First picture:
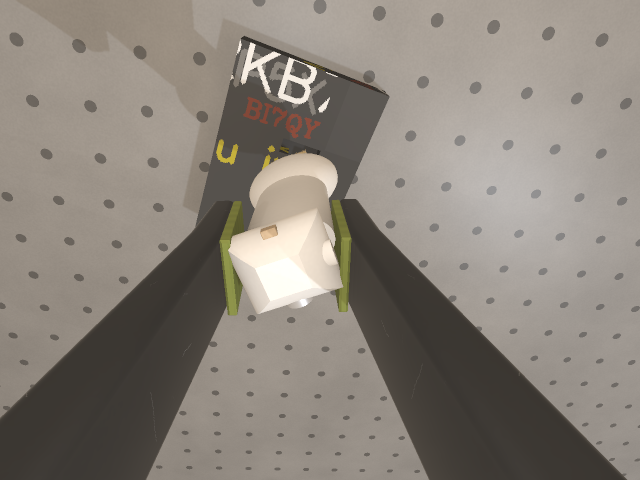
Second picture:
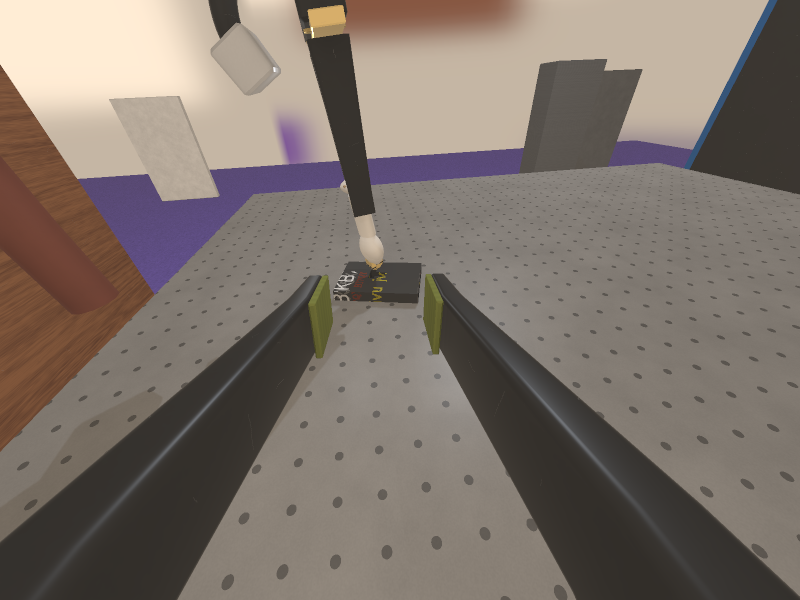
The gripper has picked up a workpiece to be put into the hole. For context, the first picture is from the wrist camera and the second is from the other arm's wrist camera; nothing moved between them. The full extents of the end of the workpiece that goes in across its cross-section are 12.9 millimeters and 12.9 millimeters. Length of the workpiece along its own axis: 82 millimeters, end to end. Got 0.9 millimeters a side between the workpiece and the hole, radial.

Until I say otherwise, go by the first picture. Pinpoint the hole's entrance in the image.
(296, 162)

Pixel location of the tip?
(295, 169)

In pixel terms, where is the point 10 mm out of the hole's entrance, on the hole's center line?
(295, 172)

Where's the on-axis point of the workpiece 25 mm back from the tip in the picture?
(293, 188)

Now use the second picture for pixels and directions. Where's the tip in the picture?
(376, 268)

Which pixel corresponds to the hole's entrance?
(377, 274)

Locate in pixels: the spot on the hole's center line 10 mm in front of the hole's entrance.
(376, 264)

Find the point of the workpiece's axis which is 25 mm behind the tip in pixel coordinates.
(370, 244)

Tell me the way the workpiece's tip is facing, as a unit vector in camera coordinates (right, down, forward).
[0.18, 0.77, 0.62]

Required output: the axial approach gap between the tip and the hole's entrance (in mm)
6.8

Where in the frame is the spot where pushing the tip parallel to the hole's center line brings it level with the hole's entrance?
(377, 274)

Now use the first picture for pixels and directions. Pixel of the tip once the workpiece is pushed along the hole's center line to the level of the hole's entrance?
(295, 162)

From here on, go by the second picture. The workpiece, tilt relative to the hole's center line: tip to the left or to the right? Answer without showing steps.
Right

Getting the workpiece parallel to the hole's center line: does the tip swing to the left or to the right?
Left

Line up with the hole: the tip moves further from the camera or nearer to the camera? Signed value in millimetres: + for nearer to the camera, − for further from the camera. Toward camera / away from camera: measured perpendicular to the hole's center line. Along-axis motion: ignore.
-0.2

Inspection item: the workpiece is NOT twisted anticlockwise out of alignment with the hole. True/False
False

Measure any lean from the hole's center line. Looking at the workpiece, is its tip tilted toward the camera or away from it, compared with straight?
away

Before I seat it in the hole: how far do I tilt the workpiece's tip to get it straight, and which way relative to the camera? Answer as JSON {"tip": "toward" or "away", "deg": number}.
{"tip": "toward", "deg": 2}

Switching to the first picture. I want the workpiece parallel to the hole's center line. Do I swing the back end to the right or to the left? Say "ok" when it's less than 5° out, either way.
ok

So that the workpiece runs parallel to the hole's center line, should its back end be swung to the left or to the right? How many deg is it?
1° right

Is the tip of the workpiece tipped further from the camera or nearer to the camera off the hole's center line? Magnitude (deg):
8° further

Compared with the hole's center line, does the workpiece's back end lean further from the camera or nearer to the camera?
Nearer
